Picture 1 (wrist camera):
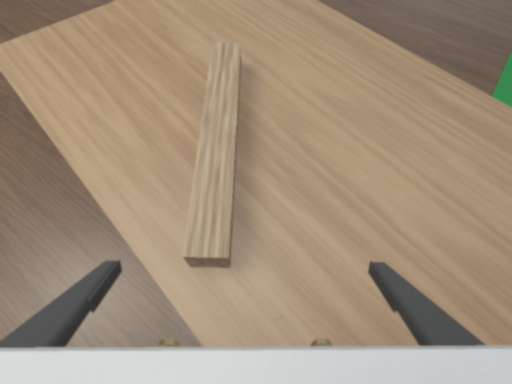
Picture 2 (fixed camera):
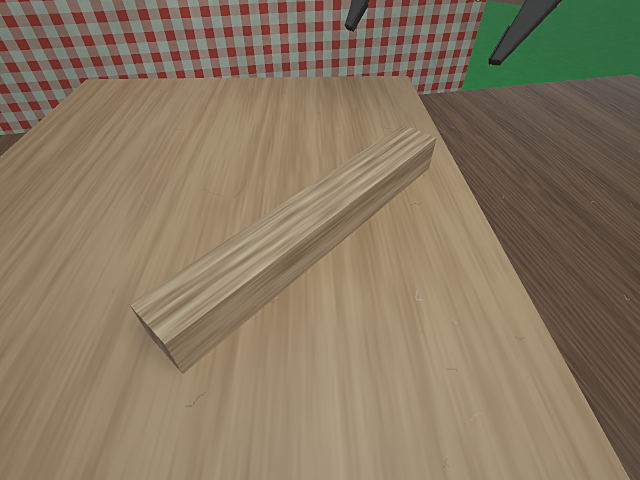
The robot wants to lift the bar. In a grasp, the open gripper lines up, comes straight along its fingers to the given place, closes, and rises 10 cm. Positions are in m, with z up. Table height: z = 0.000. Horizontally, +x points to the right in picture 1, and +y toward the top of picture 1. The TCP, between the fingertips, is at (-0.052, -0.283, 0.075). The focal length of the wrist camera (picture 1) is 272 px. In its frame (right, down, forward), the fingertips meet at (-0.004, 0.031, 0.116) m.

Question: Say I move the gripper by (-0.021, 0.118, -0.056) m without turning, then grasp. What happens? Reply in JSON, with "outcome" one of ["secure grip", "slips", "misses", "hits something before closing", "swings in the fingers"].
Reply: {"outcome": "secure grip"}

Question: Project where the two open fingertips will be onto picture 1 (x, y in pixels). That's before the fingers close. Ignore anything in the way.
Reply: (157, 135) and (286, 137)

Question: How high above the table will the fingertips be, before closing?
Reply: 0.019 m

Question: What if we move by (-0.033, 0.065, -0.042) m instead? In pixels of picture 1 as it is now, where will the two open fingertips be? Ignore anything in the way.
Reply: (119, 182) and (276, 184)
